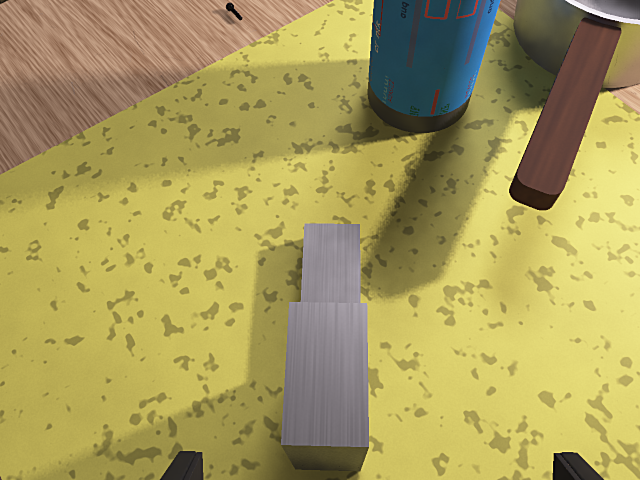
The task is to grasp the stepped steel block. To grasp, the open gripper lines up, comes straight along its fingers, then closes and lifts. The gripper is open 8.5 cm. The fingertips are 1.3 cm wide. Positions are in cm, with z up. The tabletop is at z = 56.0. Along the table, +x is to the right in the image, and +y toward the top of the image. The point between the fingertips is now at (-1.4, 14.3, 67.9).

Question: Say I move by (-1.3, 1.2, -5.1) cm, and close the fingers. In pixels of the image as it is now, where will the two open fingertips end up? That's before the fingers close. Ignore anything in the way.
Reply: (199, 453) and (452, 454)

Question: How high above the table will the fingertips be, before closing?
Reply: 6.7 cm

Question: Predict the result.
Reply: It swings in the fingers, since they grip too far from its center of mass.
